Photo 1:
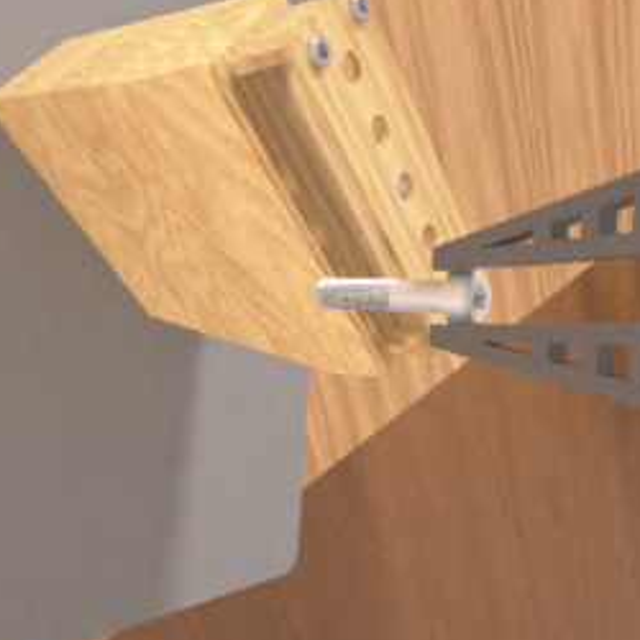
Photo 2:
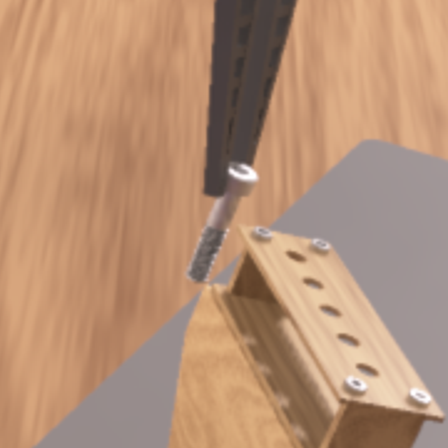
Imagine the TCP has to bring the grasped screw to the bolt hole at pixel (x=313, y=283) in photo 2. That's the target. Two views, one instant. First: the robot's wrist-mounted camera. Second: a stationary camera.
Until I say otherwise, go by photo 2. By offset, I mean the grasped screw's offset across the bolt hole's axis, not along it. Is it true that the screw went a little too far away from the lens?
No
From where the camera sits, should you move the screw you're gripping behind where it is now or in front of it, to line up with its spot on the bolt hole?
Behind
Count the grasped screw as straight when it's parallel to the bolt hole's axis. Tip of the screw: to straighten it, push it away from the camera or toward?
Toward
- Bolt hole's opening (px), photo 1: (380, 130)
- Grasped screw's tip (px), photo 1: (324, 293)
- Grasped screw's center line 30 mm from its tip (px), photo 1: (466, 298)
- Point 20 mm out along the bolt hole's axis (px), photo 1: (465, 114)
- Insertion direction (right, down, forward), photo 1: [-0.78, -0.01, 0.62]
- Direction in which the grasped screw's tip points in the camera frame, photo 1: [-0.79, -0.06, 0.60]
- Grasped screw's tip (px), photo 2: (195, 277)
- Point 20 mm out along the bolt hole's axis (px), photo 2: (341, 219)
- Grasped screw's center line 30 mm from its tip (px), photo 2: (237, 179)
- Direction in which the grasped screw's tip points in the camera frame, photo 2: [-0.29, 0.83, 0.47]
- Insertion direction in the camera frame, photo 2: [-0.30, 0.85, 0.42]
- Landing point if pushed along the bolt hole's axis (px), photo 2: (195, 278)
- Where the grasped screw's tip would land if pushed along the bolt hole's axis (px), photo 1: (323, 293)
